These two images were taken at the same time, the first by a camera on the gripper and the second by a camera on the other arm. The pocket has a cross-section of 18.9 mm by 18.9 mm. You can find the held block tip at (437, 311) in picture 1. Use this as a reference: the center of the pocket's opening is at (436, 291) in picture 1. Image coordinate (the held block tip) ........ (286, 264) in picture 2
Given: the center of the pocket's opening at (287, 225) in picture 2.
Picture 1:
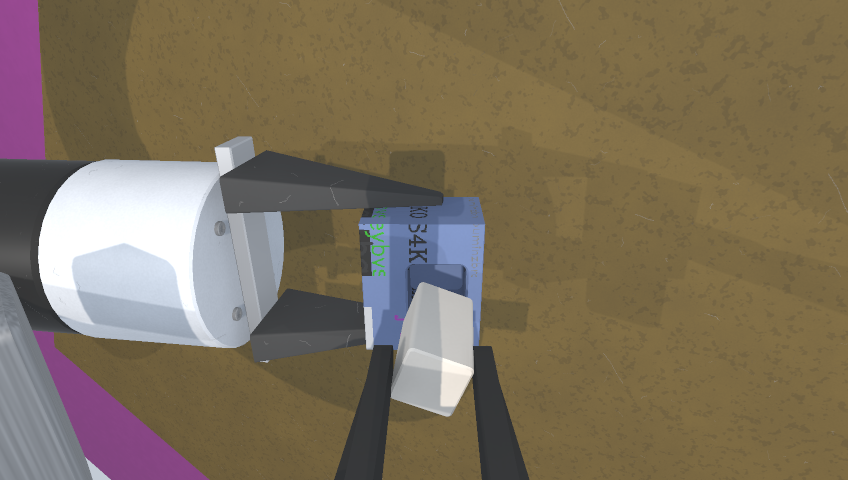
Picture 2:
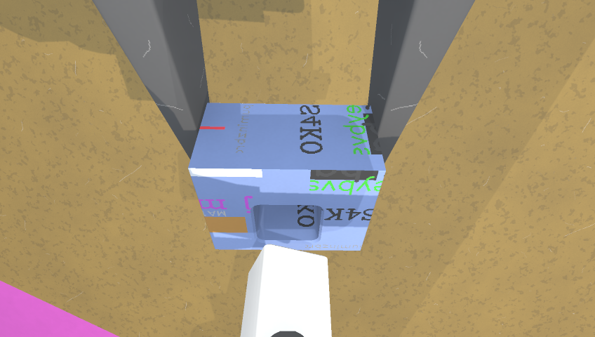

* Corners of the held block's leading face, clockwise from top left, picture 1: (421, 282), (471, 299), (452, 340), (404, 323)
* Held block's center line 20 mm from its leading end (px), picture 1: (433, 353)
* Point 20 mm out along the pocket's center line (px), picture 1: (436, 326)
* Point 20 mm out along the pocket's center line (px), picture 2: (285, 294)
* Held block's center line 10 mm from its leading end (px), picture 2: (285, 301)
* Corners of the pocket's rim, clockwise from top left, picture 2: (252, 206), (322, 206), (318, 242), (257, 241)
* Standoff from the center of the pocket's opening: 12 mm
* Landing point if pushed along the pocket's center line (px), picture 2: (287, 225)
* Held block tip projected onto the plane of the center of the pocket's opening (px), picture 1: (437, 291)
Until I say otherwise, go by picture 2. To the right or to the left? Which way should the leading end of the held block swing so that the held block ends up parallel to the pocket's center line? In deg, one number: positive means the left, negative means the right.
+0.9
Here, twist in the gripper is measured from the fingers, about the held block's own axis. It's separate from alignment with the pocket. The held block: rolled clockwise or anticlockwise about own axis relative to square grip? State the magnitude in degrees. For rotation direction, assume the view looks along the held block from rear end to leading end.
20.1° clockwise
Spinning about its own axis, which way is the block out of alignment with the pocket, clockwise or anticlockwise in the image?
It's out clockwise.
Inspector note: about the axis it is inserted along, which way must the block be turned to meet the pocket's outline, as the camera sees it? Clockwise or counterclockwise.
counterclockwise
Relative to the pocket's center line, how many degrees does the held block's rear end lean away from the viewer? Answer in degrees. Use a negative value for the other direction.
-3.3
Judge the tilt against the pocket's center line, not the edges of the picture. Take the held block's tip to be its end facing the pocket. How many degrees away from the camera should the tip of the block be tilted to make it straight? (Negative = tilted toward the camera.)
-3.3°
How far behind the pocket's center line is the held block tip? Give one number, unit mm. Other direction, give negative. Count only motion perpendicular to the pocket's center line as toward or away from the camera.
0
